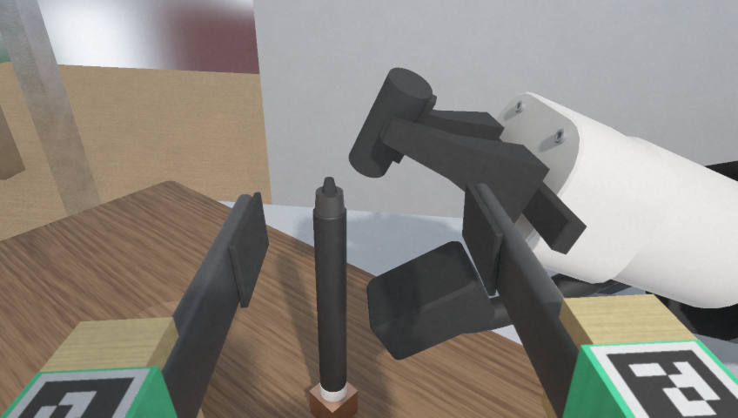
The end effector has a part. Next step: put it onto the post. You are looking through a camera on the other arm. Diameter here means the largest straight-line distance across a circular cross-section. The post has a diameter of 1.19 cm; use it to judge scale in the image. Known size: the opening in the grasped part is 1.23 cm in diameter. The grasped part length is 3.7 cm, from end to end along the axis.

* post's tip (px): (329, 178)
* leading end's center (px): (367, 163)
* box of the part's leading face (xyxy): [348, 148, 386, 178]
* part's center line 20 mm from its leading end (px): (389, 123)
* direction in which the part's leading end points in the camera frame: [-0.38, 0.62, 0.68]
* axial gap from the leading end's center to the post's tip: 6.2 mm
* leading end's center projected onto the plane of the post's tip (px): (367, 178)
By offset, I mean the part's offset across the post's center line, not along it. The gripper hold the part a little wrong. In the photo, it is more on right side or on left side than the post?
Right side
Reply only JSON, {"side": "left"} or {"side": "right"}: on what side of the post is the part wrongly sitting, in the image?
{"side": "right"}
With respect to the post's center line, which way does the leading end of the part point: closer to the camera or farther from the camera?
farther
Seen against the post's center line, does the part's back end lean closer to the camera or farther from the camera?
closer
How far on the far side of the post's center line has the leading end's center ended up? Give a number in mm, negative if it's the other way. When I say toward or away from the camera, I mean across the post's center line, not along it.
0.6
